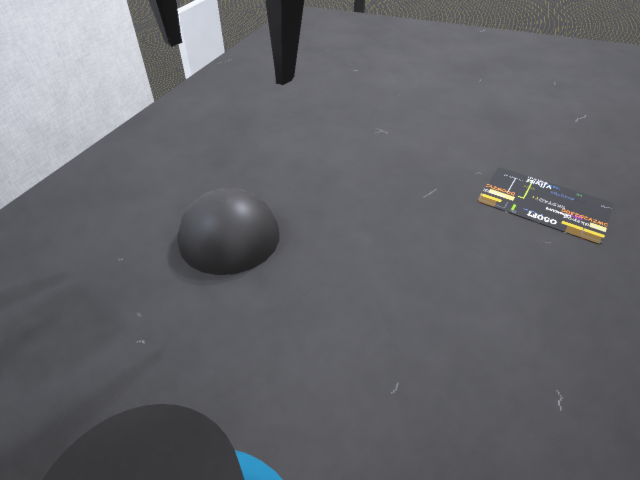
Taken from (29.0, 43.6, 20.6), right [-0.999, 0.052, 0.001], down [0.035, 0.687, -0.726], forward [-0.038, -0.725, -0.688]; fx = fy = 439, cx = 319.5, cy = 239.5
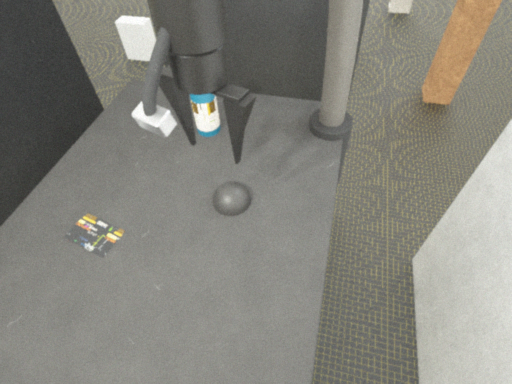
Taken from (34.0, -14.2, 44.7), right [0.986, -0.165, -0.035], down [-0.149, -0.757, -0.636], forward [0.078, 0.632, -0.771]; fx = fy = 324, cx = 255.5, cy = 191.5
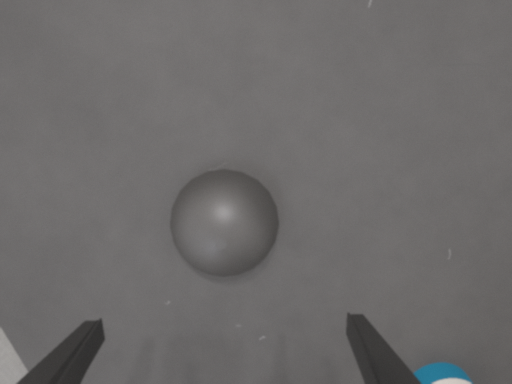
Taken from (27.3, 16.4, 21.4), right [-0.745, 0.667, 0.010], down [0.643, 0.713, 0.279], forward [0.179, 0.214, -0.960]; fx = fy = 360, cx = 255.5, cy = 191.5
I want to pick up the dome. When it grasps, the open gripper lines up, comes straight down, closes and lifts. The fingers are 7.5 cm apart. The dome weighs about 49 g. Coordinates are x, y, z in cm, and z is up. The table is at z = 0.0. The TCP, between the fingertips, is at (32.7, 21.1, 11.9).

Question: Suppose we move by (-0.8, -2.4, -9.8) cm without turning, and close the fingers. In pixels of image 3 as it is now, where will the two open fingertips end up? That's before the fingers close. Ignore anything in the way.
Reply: (149, 178) and (285, 175)

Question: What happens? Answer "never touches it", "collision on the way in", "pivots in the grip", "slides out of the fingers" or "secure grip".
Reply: never touches it

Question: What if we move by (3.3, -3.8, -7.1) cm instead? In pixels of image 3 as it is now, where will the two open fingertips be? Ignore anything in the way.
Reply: (56, 225) and (209, 221)

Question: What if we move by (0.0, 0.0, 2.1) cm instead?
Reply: (71, 381) and (366, 374)
